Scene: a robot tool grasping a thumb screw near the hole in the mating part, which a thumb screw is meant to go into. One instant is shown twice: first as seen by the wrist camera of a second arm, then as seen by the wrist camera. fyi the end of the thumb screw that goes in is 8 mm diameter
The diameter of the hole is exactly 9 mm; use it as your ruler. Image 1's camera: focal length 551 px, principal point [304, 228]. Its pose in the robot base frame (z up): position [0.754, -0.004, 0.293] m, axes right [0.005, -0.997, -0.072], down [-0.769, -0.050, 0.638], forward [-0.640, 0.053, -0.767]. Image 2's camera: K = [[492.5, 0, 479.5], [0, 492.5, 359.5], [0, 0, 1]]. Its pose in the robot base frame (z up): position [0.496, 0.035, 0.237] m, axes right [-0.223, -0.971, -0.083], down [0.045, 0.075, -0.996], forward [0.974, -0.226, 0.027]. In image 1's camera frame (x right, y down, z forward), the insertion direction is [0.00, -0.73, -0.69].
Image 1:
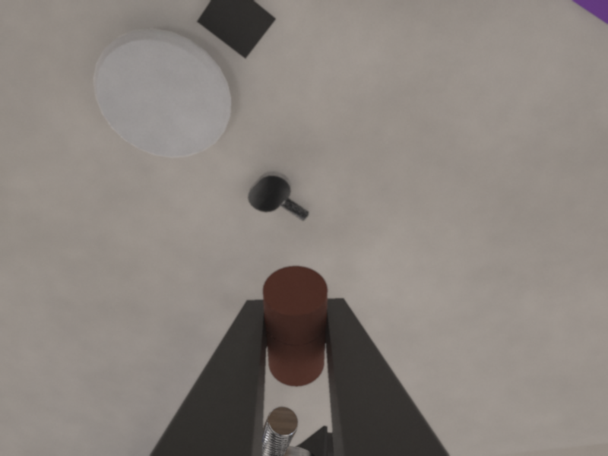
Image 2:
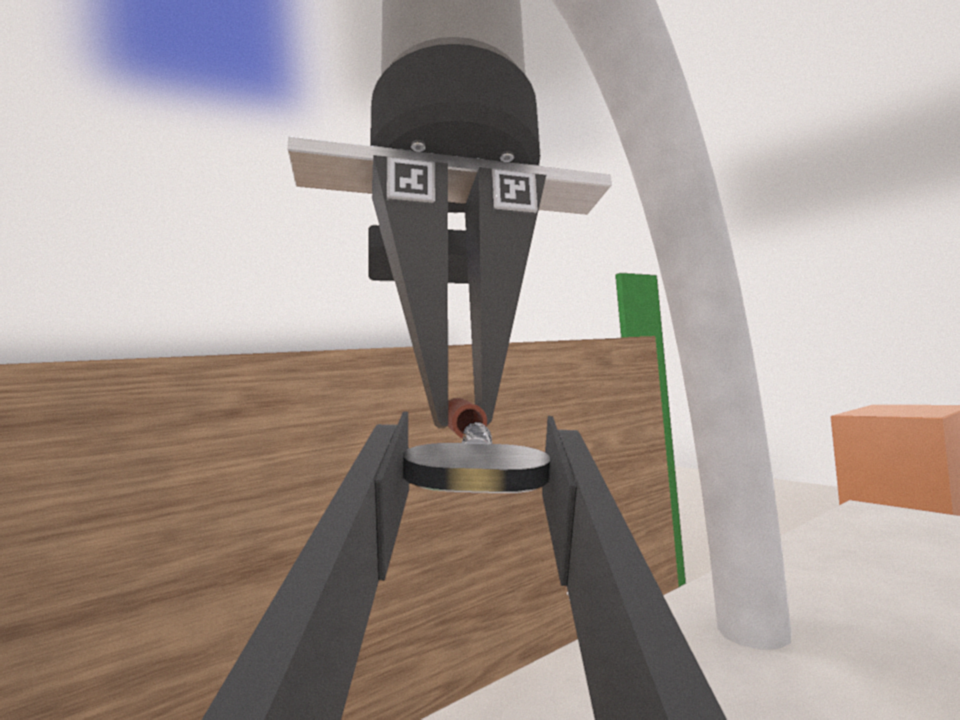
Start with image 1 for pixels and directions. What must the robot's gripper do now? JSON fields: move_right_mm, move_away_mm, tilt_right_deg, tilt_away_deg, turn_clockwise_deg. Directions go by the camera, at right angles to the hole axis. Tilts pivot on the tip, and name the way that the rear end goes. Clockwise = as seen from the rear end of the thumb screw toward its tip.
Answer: {"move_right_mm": 3.4, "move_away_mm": -0.5, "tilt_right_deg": 13, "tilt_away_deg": -3, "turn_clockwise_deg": 0}
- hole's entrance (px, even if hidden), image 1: [296, 362]
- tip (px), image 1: [283, 420]
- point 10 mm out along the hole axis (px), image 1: [296, 387]
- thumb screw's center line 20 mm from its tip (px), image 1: [268, 453]
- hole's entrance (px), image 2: [469, 422]
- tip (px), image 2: [477, 436]
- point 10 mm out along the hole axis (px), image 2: [476, 426]
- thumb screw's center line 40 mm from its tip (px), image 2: [475, 478]
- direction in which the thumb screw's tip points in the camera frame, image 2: [0.00, -0.05, 1.00]
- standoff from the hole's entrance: 26.0 mm
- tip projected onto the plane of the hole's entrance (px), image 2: [459, 423]
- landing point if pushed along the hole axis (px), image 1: [280, 361]
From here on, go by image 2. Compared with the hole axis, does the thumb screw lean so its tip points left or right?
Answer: right
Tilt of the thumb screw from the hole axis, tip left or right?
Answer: right
